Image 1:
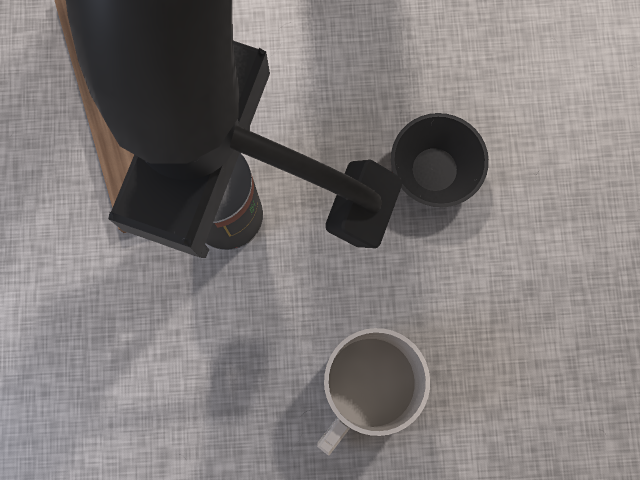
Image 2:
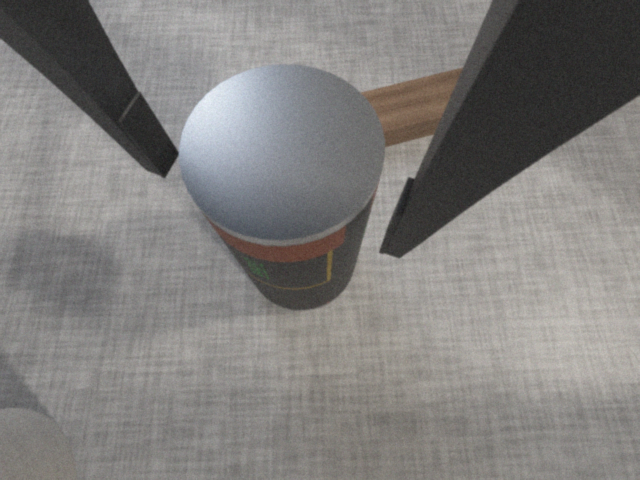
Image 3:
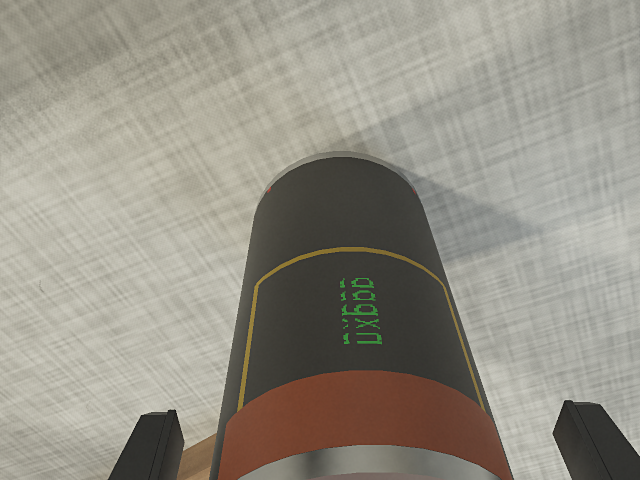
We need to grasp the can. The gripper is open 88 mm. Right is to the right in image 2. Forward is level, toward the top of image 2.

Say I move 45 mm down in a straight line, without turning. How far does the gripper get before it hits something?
All the way
